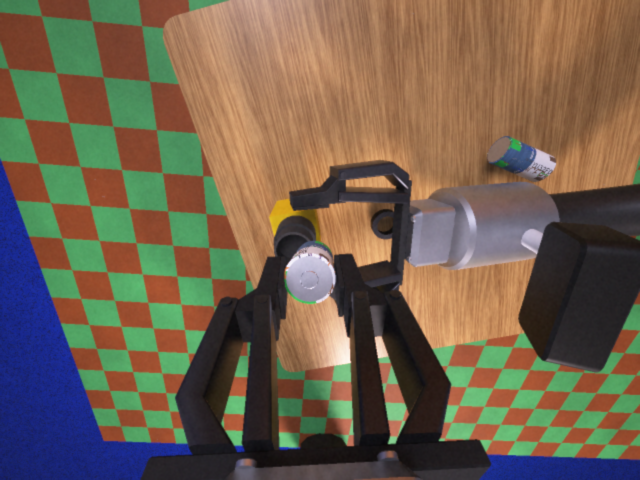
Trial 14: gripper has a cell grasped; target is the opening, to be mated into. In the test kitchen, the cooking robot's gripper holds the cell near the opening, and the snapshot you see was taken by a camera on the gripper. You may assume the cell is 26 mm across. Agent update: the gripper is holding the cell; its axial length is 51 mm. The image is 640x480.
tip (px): [314, 259]
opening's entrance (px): [293, 250]
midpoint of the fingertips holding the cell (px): [310, 269]
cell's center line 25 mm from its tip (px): [312, 267]
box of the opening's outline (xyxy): [276, 234, 311, 266]
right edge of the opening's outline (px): [311, 251]
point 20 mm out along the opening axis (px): [291, 263]
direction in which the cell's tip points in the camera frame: [0.05, -0.11, 0.99]
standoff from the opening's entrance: 0.0171 m
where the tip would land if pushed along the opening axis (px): [314, 248]

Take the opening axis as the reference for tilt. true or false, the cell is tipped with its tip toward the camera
false

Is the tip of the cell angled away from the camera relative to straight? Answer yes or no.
yes

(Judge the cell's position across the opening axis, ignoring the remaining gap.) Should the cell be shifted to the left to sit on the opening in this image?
Yes

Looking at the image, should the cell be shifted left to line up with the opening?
Yes

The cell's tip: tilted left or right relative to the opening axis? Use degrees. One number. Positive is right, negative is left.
+4

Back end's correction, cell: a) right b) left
a

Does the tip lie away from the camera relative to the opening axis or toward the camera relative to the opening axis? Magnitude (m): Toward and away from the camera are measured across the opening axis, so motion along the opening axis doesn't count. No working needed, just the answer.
0.0027 m toward

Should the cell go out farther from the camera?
Yes
